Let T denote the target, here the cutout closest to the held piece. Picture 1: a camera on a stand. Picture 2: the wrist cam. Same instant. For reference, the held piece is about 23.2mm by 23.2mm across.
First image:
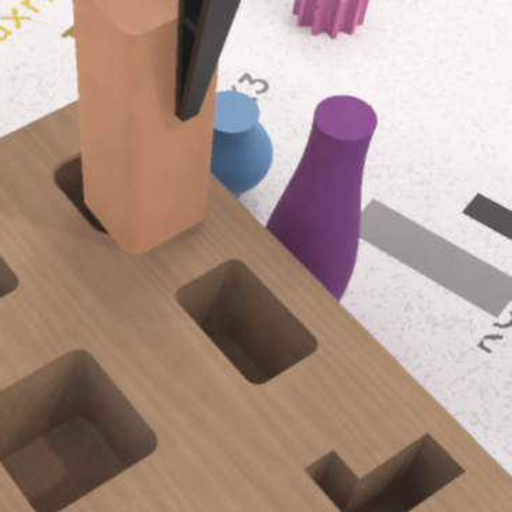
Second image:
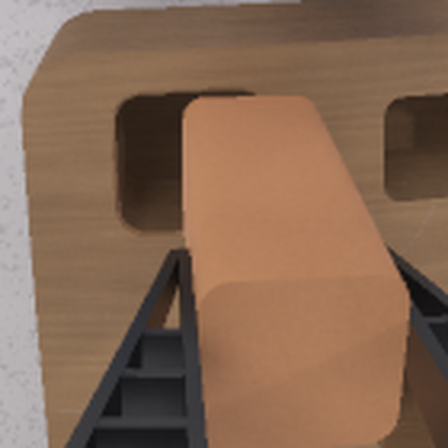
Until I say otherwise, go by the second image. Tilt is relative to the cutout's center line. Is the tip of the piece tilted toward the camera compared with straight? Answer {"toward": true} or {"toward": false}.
{"toward": true}

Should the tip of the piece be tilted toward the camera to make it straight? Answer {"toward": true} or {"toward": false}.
{"toward": false}

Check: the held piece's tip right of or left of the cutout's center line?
Right

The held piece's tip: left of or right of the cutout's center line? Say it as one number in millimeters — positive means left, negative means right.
-10.1

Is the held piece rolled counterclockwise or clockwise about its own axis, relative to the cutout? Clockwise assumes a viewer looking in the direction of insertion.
Clockwise

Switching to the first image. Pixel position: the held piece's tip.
[144, 205]

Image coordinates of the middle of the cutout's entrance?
[118, 181]

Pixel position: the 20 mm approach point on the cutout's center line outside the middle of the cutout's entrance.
[120, 124]

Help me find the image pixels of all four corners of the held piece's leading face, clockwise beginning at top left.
[78, 195], [157, 154], [212, 215], [130, 259]

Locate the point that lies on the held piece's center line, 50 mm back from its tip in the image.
[146, 51]

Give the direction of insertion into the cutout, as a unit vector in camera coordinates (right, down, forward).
[0.01, 0.55, 0.84]

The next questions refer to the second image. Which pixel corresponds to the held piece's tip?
[250, 159]

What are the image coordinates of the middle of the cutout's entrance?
[191, 164]

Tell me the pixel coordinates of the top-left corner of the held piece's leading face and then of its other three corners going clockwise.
[183, 97], [318, 95], [313, 218], [182, 221]

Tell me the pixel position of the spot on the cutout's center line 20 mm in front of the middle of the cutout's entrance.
[194, 203]

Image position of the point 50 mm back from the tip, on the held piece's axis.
[283, 294]

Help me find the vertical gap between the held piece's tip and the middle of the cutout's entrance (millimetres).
0.8 mm

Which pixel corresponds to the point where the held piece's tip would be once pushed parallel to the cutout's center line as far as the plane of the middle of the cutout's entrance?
[249, 158]

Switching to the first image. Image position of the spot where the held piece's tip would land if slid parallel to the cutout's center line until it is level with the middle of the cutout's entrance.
[144, 207]

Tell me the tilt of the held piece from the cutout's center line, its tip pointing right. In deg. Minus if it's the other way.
+2.3
